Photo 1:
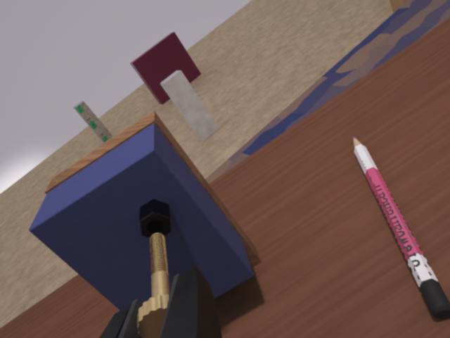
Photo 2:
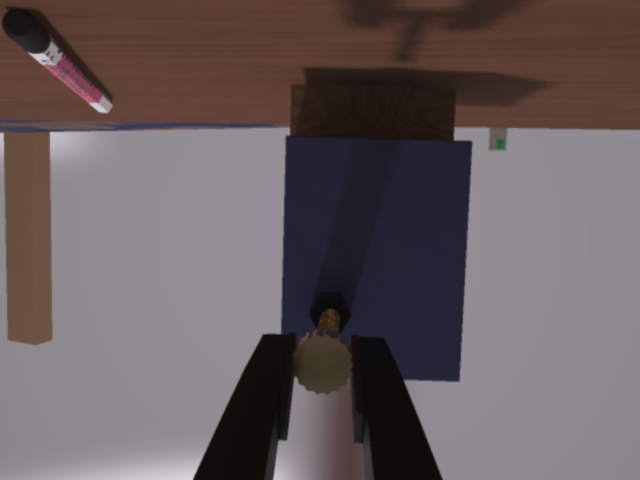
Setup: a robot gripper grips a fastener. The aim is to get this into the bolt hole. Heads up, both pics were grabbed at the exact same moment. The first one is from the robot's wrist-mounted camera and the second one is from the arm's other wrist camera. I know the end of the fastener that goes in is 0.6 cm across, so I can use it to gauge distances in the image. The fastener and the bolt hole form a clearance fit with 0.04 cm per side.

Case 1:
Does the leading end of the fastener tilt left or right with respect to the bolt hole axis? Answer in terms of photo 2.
Right
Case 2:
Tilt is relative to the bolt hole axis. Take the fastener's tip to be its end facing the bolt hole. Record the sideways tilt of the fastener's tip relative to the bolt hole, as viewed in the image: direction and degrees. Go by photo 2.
Right, 3°
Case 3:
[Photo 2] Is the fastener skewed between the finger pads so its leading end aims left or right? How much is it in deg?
3 degrees right
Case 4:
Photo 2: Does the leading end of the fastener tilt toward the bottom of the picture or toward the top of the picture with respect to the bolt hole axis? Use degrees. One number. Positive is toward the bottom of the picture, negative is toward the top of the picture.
-1
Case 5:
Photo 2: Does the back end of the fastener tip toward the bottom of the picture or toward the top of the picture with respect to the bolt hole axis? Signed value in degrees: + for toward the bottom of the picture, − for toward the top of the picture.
1
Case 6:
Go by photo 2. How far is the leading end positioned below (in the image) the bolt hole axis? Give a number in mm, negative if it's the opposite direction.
-1
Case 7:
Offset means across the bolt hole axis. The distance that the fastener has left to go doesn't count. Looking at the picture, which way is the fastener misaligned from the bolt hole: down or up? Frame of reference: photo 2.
Up
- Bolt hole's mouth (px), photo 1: (155, 226)
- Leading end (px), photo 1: (157, 238)
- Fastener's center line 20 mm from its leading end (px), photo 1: (159, 271)
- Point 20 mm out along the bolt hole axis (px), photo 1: (155, 258)
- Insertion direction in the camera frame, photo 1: [-0.17, -0.43, 0.89]
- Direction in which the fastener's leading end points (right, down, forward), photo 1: [-0.20, -0.40, 0.90]
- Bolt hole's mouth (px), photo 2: (330, 316)
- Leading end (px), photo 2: (330, 317)
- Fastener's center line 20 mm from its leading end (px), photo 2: (327, 335)
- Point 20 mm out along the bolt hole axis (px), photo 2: (330, 332)
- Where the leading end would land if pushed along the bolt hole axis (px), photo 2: (330, 312)
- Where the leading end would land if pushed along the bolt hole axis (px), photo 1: (157, 228)
